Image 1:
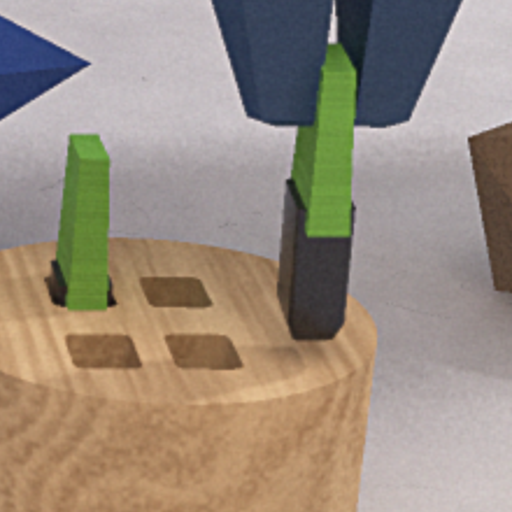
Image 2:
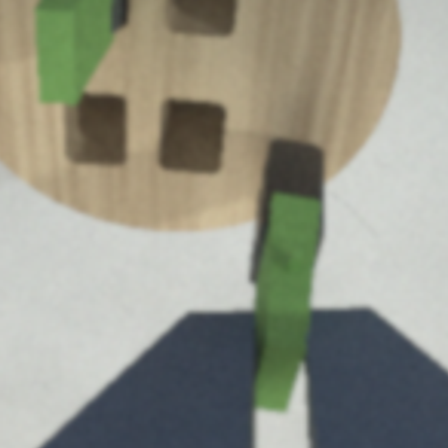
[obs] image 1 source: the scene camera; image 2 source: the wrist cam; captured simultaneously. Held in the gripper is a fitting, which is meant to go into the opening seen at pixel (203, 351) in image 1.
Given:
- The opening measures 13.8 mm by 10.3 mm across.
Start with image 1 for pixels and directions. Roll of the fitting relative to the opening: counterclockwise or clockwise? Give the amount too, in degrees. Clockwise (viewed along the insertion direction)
Clockwise, 3°
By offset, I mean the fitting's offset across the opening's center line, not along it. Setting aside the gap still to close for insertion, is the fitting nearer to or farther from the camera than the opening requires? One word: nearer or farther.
farther
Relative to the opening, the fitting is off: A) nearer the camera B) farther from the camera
B
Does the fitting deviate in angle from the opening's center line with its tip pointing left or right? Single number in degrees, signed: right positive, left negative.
1
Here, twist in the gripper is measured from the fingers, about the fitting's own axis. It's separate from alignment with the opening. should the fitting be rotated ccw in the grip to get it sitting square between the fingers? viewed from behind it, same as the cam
yes
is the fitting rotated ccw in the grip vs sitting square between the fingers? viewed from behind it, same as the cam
no
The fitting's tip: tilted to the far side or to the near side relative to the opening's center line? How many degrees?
Far side, 4°
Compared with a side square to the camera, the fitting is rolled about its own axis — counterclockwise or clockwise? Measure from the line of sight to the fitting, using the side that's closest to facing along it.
Counterclockwise
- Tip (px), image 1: [308, 327]
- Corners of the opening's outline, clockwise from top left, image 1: [161, 334], [228, 334], [246, 369], [177, 369]
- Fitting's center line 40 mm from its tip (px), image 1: [330, 74]
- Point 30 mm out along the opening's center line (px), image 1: [220, 160]
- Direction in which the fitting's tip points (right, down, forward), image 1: [-0.04, 0.88, 0.47]
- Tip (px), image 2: [291, 163]
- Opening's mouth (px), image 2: [191, 137]
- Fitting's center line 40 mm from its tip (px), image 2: [278, 363]
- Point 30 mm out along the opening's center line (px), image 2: [170, 259]
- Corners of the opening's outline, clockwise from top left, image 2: [160, 97], [227, 103], [220, 175], [157, 170]
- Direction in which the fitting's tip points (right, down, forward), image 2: [0.08, -0.77, 0.63]
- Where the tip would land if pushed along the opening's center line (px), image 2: [291, 148]
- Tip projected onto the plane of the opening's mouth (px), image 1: [305, 352]
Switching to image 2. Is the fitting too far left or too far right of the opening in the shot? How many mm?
Right, 15.8 mm
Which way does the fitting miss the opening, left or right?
right
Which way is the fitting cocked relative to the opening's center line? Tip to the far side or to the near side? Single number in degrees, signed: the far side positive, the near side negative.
-4
